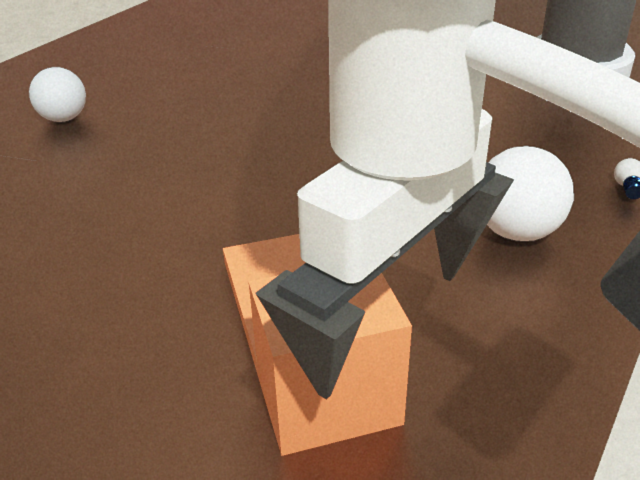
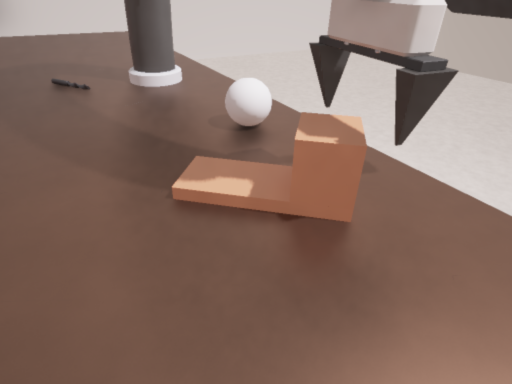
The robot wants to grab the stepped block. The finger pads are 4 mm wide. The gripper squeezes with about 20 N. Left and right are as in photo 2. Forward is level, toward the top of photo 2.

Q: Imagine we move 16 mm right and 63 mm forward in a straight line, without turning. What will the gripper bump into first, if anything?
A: Nothing
